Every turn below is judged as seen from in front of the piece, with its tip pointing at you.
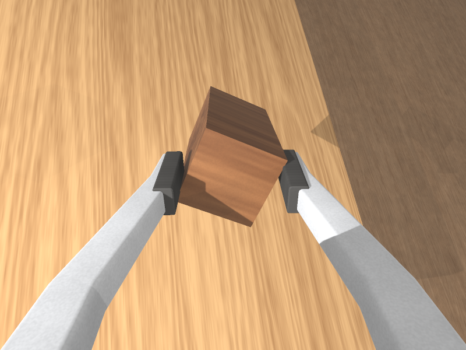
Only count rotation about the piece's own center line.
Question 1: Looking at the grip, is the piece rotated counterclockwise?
yes
